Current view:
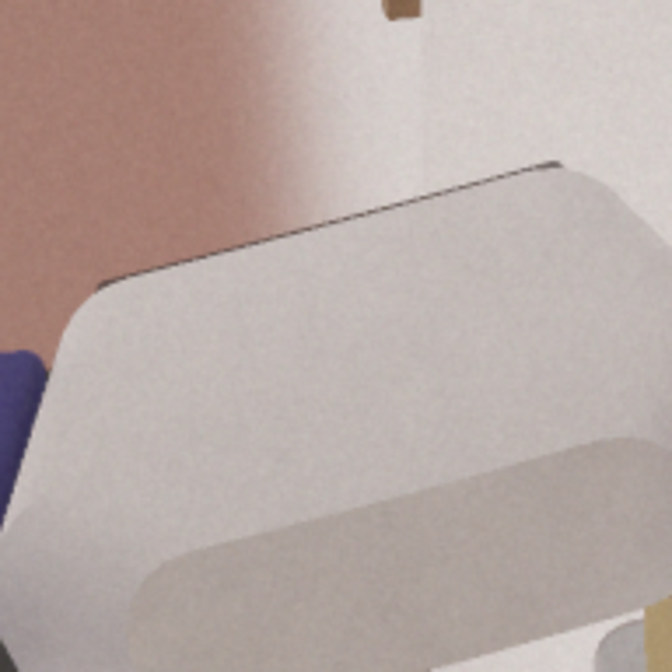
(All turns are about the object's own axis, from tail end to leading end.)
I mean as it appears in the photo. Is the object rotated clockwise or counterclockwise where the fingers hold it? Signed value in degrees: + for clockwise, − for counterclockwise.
-10.1
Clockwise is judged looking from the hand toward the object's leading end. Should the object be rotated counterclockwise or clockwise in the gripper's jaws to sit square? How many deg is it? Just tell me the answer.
Clockwise, 10.1 deg
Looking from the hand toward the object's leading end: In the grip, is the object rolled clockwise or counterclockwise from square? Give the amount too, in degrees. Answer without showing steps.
Counterclockwise, 10.1 deg
